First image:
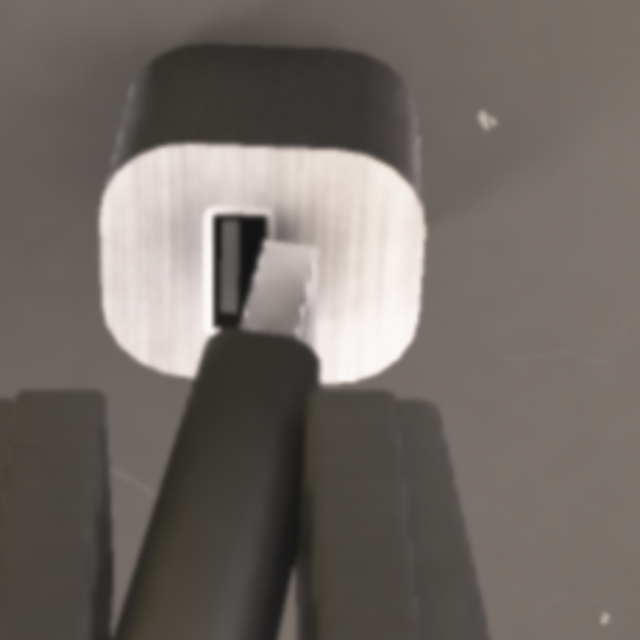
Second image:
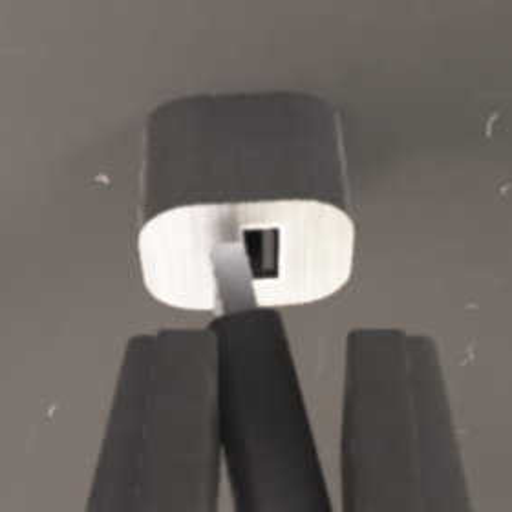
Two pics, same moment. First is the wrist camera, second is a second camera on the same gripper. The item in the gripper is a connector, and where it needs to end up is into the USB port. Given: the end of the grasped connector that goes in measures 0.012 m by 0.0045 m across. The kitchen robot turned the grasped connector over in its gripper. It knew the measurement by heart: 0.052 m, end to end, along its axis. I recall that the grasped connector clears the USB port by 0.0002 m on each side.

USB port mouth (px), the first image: (239, 273)
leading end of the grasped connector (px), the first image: (290, 295)
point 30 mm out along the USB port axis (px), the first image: (214, 518)
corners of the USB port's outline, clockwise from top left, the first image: (212, 211), (268, 214), (265, 331), (211, 329)
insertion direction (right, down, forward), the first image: [0.04, -0.46, 0.89]
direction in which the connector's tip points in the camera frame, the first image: [0.19, -0.56, 0.81]
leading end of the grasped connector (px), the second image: (227, 273)
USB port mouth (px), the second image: (261, 254)
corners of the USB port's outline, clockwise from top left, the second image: (242, 228), (280, 226), (280, 278), (244, 281)
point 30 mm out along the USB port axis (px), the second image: (275, 474)
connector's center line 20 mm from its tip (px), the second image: (256, 402)
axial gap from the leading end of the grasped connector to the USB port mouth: 3 mm
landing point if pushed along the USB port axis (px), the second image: (227, 256)
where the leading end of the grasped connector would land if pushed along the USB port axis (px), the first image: (292, 276)

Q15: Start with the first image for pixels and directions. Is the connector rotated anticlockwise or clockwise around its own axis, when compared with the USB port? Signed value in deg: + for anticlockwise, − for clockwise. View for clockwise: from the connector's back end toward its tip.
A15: 0

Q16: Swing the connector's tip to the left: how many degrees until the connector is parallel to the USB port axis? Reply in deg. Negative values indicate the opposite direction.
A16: 8

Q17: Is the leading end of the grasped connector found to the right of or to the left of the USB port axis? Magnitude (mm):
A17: 5 mm right

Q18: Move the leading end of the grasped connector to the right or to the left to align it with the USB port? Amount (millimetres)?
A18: 5 mm left

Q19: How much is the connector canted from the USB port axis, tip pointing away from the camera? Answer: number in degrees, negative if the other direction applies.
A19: -8

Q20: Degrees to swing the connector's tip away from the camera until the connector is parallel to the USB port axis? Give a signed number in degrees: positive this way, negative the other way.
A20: 8

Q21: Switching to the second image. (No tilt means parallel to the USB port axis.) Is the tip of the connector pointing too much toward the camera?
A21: No

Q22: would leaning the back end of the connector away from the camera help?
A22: yes
